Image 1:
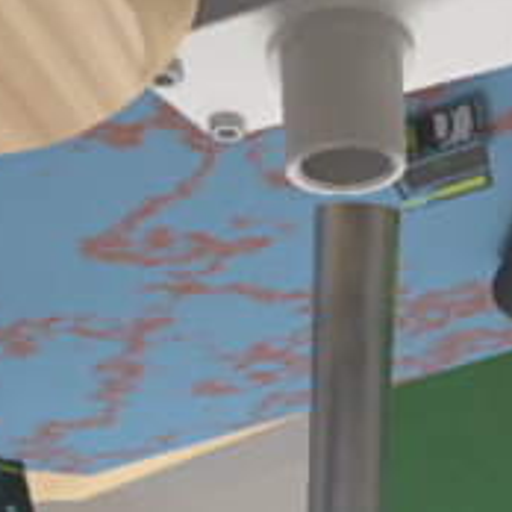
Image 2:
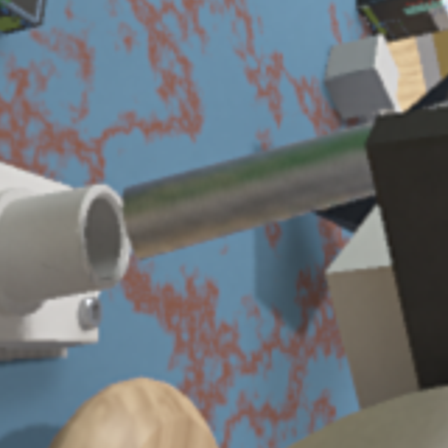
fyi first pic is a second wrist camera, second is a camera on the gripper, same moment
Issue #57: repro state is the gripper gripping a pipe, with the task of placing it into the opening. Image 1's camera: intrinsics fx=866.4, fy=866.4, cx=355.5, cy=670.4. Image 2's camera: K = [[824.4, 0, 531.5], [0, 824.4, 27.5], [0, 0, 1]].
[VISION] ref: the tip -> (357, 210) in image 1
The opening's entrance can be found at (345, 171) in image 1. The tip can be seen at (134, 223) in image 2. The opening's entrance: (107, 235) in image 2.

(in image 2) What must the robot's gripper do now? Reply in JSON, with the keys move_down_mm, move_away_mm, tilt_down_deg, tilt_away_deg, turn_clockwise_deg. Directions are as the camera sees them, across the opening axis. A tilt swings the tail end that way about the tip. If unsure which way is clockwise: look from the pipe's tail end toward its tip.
{"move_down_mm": 1.4, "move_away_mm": 0.9, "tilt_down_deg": 6, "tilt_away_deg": -10, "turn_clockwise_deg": 0}
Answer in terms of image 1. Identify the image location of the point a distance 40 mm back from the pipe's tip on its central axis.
(347, 468)
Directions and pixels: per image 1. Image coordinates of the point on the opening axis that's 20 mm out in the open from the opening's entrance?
(351, 304)
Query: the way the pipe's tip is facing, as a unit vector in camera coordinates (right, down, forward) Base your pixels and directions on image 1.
[0.04, -0.95, -0.32]
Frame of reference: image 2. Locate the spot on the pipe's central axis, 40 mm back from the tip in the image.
(352, 163)
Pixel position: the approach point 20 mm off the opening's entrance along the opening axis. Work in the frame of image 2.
(216, 216)
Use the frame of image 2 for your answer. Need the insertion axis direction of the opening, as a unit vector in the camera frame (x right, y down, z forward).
[-0.98, 0.17, -0.05]
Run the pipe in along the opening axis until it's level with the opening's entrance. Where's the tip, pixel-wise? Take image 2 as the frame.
(104, 228)
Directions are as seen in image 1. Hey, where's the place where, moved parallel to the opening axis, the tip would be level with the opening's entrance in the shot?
(355, 172)
